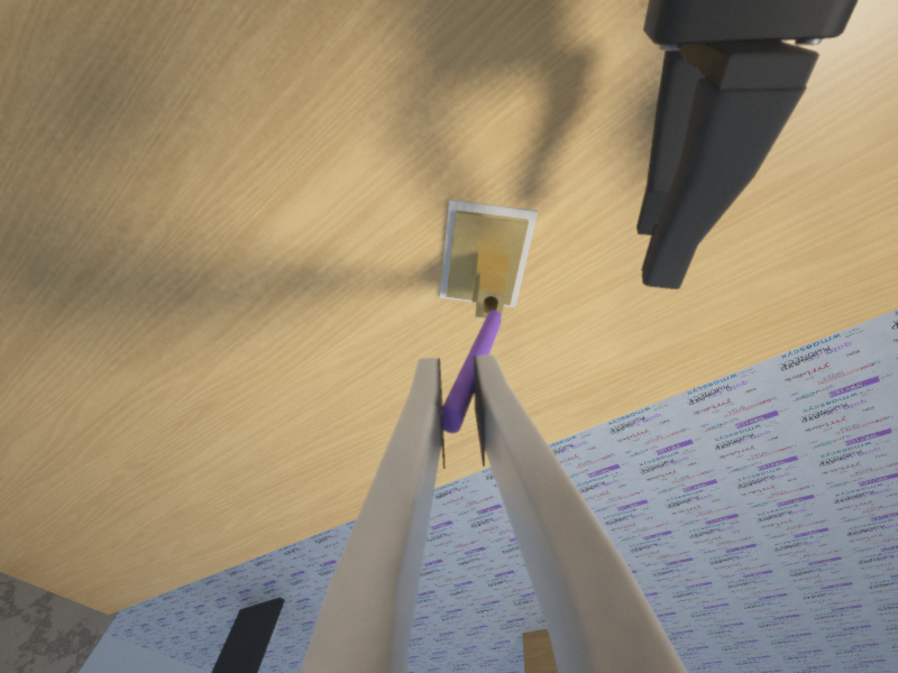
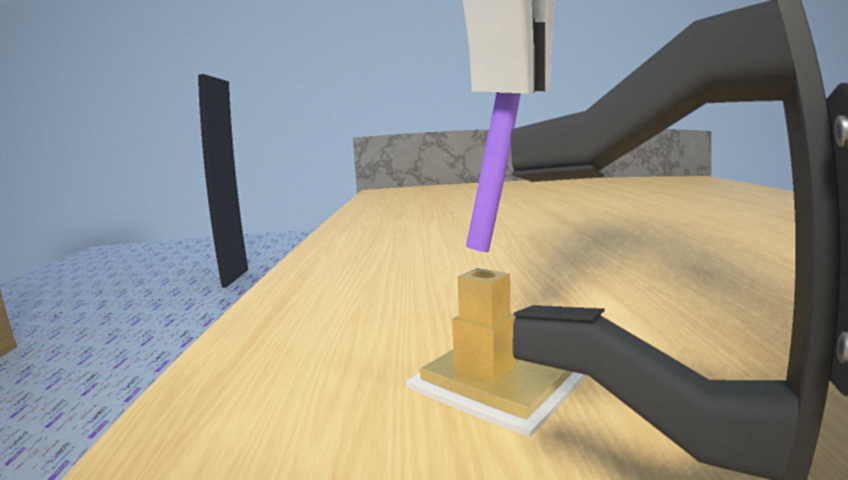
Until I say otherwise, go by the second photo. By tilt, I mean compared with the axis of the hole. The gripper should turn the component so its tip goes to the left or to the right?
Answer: So the tip goes to the right.

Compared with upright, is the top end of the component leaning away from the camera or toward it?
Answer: away

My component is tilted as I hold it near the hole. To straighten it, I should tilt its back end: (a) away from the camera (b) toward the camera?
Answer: b

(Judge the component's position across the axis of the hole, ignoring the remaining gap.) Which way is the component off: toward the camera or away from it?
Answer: Toward the camera, 0.9 mm.

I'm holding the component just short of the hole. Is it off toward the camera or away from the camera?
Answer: It's off toward the camera.

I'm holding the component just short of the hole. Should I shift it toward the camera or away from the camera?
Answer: I should shift it away from the camera.

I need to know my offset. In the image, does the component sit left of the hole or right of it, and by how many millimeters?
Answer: Left of it, 2.3 mm
